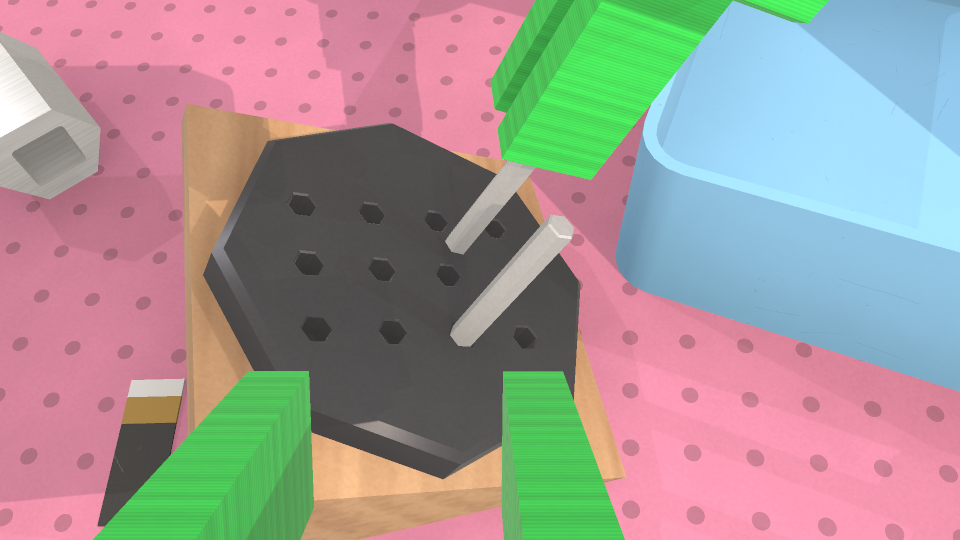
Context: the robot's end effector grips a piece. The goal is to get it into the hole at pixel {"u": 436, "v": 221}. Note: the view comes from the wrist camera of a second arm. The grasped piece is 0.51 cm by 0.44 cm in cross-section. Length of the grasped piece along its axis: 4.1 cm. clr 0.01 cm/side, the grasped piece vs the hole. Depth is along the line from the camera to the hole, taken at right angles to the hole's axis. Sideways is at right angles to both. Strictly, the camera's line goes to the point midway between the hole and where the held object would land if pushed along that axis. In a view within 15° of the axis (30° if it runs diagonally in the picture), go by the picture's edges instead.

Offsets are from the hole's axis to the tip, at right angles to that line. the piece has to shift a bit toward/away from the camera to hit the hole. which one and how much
away, 5.1 mm
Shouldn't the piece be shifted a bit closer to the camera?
No
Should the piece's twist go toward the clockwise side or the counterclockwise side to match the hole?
counterclockwise
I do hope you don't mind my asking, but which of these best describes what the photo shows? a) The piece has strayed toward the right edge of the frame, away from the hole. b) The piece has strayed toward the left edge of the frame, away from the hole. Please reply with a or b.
a
